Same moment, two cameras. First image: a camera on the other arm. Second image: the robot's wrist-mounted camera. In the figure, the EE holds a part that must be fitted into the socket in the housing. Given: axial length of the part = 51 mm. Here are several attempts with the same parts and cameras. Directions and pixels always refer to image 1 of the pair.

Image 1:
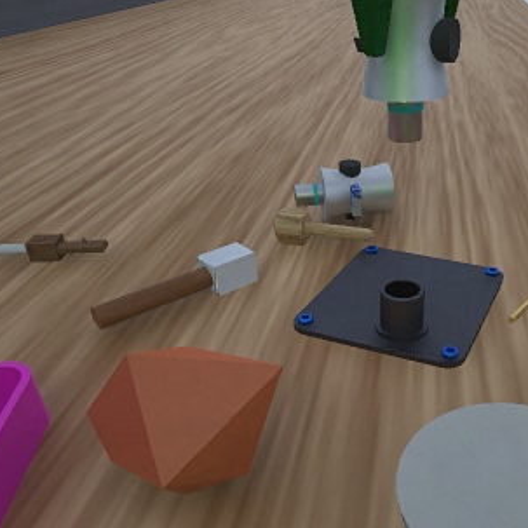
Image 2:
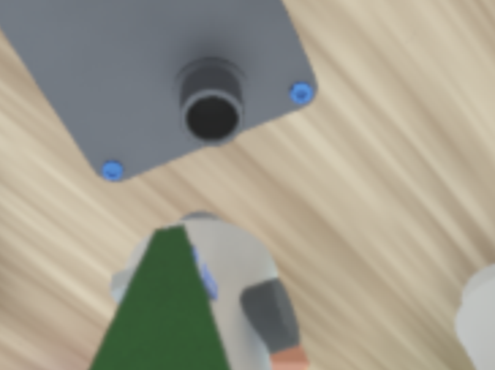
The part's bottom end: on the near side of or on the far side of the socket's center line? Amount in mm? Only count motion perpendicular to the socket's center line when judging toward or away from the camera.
Far side, 4.4 mm

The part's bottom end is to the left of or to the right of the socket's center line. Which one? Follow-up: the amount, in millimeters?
Right, 0.1 mm

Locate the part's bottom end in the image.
(405, 138)

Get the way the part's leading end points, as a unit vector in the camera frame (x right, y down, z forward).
[0.01, 0.84, 0.54]

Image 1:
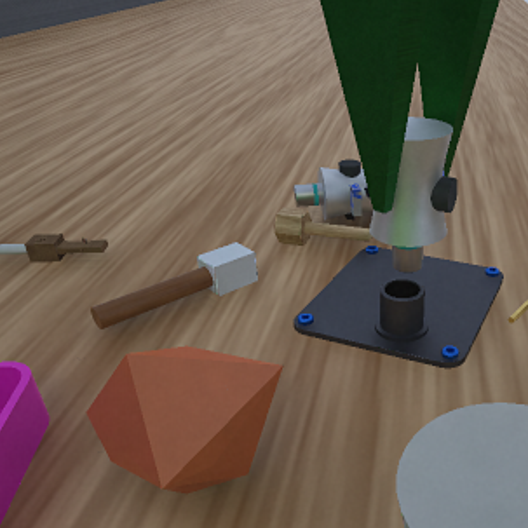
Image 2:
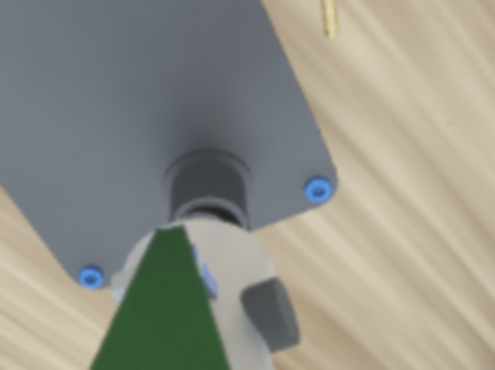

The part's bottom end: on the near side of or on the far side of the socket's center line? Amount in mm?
Far side, 4.8 mm

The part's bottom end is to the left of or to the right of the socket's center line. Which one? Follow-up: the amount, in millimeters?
Right, 1.7 mm

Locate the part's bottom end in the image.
(407, 265)

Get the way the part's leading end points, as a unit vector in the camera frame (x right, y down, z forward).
[-0.01, 0.84, 0.54]

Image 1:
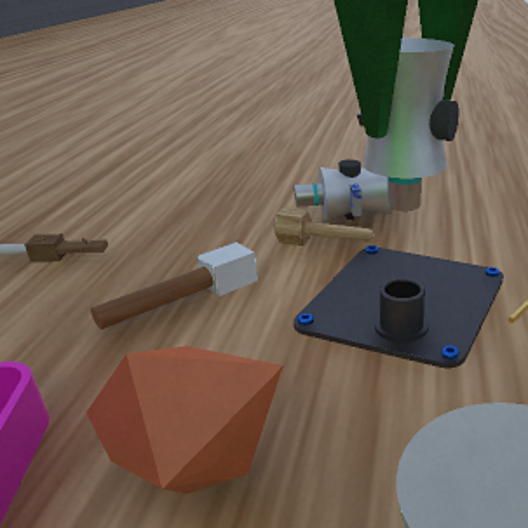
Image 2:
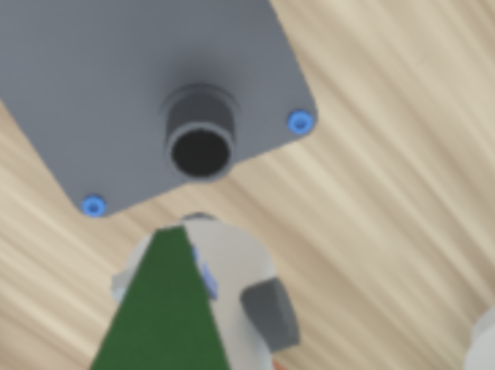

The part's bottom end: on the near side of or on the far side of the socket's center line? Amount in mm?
Far side, 0.8 mm

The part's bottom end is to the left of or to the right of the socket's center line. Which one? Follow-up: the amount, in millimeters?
Right, 0.1 mm

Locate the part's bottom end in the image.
(404, 205)

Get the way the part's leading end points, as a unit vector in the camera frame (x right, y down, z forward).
[-0.01, 0.84, 0.54]

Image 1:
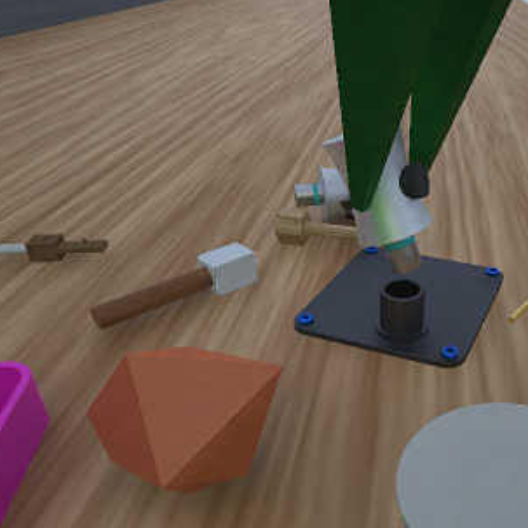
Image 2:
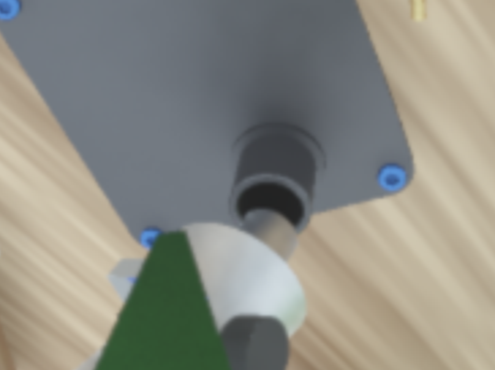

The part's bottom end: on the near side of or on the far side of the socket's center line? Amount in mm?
Far side, 0.3 mm

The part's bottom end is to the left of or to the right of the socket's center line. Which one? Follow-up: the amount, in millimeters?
Right, 1.9 mm

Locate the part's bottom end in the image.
(407, 267)

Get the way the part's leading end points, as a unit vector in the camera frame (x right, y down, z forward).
[0.31, 0.88, 0.36]

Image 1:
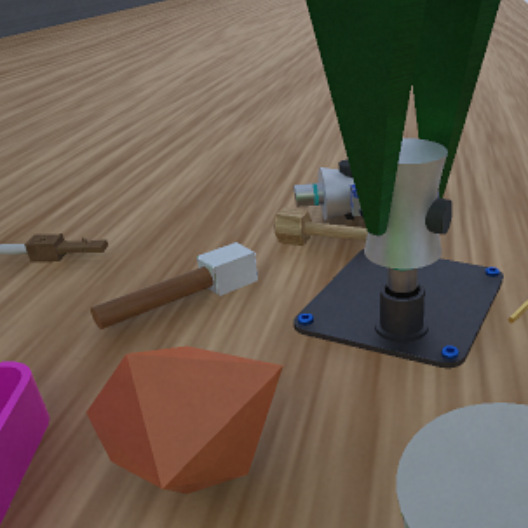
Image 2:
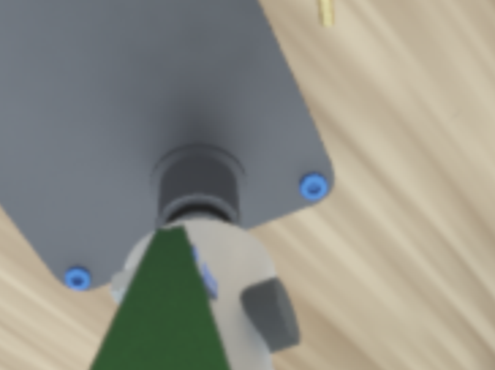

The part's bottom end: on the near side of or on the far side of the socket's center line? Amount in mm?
0.0 mm

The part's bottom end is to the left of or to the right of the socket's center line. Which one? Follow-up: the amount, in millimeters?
0.0 mm

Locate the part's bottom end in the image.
(402, 285)

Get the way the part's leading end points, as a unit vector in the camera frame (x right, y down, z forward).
[-0.01, 0.84, 0.54]
